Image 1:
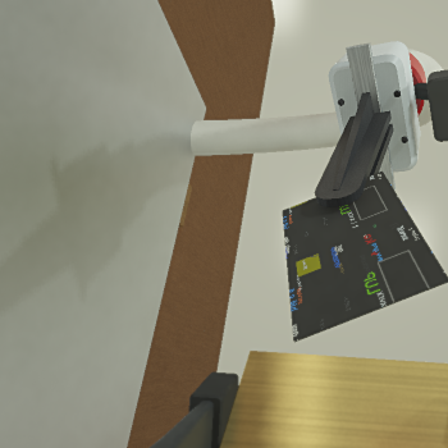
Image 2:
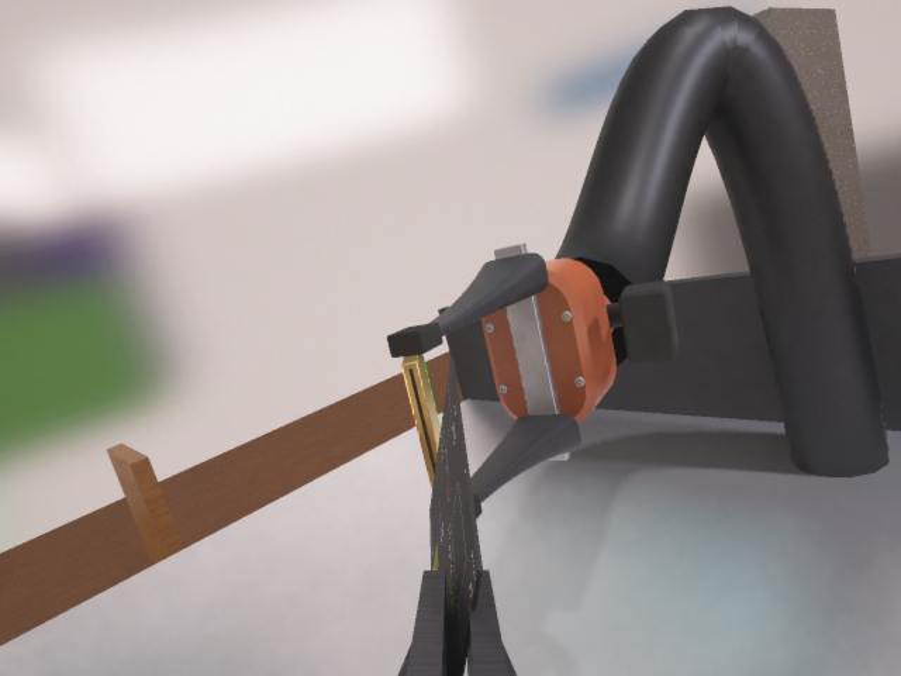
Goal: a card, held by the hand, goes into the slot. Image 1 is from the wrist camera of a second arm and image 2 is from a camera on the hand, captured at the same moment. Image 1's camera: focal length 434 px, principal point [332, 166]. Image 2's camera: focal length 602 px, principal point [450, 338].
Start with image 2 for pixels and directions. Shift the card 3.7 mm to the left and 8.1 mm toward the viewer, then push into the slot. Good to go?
No. That move goes the wrong way. Swing the card's tail end 13.1° toward the viewer, pivoting on its tip. Turn it 19.6° anticlockwise, as seen from its tail end. Move the card 3.7 mm to the left and 8.1 mm away from the viewer. Then push it straight in.
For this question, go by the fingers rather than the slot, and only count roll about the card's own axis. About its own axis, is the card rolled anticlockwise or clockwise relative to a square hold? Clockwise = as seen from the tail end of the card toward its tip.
clockwise
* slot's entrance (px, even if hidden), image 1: [347, 362]
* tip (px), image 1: [372, 311]
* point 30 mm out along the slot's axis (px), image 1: [351, 292]
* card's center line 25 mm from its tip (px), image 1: [356, 264]
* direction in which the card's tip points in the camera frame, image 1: [0.15, 0.40, -0.91]
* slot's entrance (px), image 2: [429, 446]
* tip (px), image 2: [440, 437]
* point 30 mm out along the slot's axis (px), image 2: [428, 480]
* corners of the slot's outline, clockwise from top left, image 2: [409, 372], [413, 371], [448, 518], [444, 519]
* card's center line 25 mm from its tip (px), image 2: [444, 485]
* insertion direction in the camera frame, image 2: [-0.02, -0.14, 0.99]
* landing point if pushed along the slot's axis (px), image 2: [440, 423]
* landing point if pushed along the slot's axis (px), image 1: [372, 350]
